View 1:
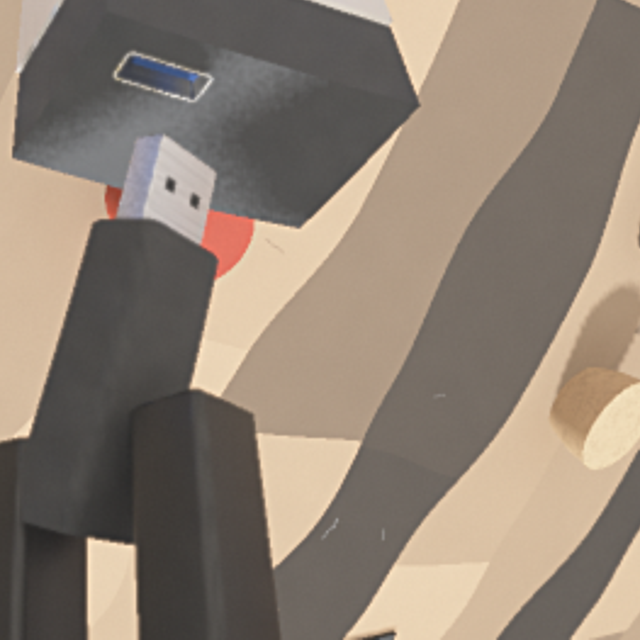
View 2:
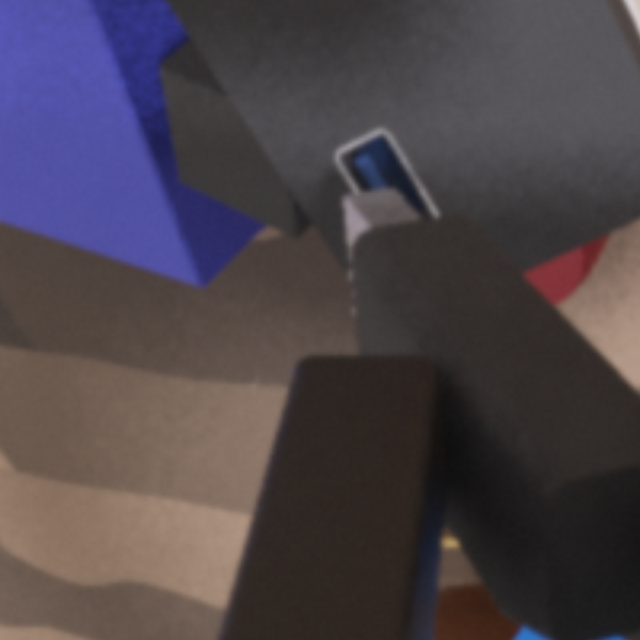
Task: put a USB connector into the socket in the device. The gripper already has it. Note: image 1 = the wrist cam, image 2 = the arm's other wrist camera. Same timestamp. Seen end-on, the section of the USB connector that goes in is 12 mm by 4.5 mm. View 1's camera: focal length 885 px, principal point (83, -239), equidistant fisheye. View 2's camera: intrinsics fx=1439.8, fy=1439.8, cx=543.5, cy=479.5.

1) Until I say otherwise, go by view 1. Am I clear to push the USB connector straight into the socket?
Not yet. Swing the USB connector's rear end 16° right and 15° to the near side, pivoting on its tip. Roll it 27° counterclockwise, as seen from its rear end. Move the USB connector 1.0 mm left. Then guide it straight in.
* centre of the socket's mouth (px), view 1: (163, 77)
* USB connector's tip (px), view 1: (177, 154)
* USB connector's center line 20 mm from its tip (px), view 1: (142, 299)
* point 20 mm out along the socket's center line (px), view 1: (172, 190)
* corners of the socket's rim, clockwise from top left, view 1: (130, 52), (211, 77), (194, 100), (114, 76)
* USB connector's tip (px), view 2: (374, 257)
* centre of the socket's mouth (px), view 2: (394, 199)
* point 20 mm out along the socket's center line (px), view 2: (376, 299)
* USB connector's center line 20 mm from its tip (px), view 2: (448, 351)
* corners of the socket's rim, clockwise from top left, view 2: (336, 155), (384, 130), (451, 242), (405, 264)
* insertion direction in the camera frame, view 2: [-0.01, -0.57, 0.82]
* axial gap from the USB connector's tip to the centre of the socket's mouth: 13.9 mm
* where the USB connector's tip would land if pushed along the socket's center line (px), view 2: (387, 191)
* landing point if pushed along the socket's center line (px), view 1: (170, 78)
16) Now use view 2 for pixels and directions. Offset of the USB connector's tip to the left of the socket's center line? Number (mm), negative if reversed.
0.8
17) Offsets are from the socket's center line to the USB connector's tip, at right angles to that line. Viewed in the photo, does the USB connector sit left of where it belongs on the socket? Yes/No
Yes
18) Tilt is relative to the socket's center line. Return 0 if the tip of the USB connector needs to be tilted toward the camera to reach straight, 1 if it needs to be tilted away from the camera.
0
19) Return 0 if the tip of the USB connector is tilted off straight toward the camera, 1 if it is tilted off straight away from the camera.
1
